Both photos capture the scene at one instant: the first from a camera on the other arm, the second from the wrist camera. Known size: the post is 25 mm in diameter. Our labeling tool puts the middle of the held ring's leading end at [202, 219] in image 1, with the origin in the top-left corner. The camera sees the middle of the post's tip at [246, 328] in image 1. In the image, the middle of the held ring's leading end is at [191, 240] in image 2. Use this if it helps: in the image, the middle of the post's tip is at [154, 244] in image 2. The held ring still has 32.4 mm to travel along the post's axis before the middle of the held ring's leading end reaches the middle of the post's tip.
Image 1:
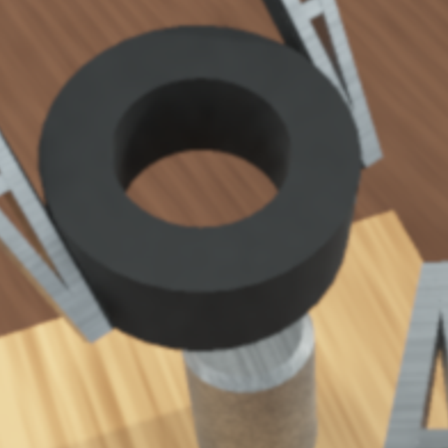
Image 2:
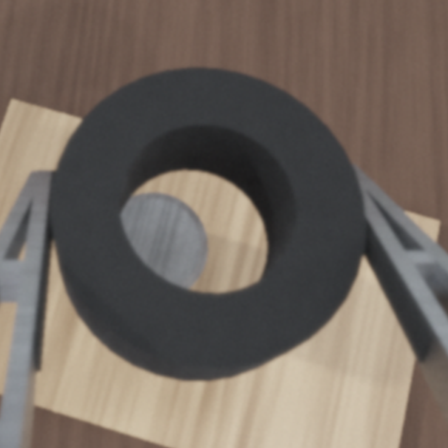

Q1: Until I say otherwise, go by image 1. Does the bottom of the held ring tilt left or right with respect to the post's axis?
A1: Left
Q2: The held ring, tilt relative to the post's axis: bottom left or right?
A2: Left
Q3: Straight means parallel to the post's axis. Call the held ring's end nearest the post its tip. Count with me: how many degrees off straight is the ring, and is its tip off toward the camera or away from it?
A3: 9 degrees, away from the camera.
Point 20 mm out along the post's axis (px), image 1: [239, 262]
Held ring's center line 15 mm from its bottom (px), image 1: [202, 168]
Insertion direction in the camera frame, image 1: [0.00, 0.63, 0.78]
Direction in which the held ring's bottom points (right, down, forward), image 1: [-0.09, 0.51, 0.86]
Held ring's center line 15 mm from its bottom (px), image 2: [203, 214]
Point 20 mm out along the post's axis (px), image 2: [160, 233]
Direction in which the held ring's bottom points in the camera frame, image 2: [-0.02, 0.39, 0.92]
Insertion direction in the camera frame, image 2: [0.00, 0.24, 0.97]
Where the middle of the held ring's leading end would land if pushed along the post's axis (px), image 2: [174, 257]
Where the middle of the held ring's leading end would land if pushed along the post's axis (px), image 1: [217, 331]
